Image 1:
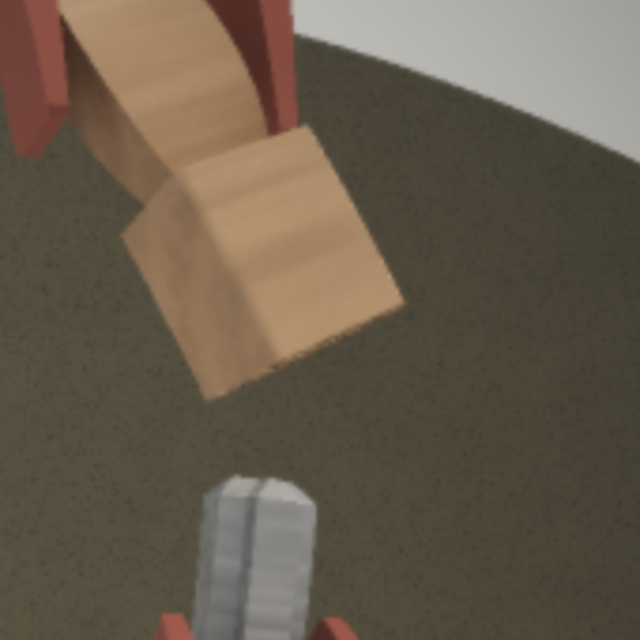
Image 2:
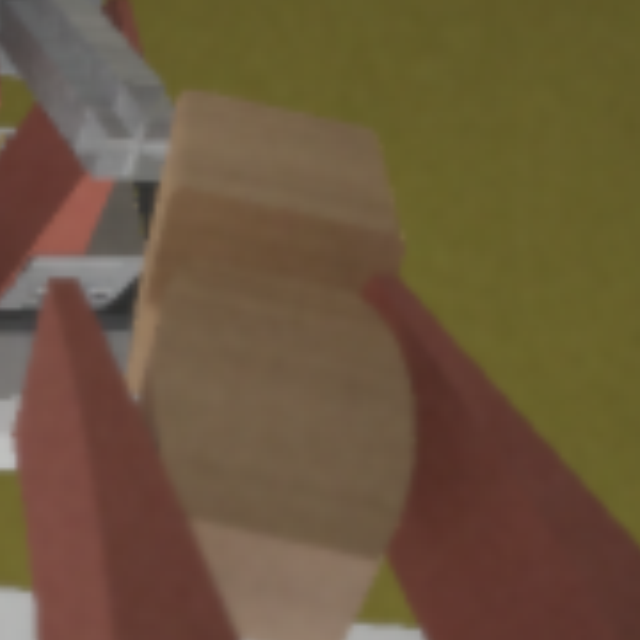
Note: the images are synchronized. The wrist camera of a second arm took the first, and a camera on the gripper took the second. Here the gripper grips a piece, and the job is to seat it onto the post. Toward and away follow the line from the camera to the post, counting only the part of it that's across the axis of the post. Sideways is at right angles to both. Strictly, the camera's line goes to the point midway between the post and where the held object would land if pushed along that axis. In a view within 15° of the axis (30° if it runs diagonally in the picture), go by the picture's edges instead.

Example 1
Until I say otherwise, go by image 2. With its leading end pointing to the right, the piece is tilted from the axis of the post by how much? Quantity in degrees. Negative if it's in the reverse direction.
16
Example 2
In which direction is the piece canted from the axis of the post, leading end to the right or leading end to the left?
right
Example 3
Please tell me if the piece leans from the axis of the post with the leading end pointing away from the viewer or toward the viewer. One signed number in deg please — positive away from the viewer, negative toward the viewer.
26
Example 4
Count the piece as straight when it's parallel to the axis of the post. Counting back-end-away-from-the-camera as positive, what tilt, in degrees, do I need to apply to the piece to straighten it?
26 degrees
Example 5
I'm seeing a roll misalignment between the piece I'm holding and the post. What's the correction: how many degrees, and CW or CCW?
6° CW
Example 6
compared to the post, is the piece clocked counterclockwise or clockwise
counterclockwise
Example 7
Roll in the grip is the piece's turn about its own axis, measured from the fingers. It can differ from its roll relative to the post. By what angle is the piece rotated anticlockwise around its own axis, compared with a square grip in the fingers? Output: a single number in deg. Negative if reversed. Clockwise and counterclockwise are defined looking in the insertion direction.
-1
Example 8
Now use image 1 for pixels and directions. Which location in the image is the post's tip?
(261, 479)
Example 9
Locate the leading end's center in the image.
(304, 355)
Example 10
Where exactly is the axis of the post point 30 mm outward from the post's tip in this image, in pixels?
(269, 191)
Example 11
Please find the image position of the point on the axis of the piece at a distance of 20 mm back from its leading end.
(215, 187)
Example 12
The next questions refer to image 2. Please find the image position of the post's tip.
(136, 143)
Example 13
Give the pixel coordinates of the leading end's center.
(259, 202)
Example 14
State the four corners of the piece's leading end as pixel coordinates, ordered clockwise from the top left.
(179, 85), (382, 130), (329, 313), (140, 270)
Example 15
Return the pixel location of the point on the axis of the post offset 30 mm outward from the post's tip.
(284, 346)
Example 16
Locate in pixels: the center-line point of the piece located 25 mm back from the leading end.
(262, 348)
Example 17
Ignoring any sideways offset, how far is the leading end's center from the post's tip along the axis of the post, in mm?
13.8 mm
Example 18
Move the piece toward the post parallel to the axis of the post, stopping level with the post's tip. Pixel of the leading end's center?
(192, 121)
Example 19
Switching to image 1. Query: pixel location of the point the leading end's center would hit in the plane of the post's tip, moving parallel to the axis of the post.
(297, 486)
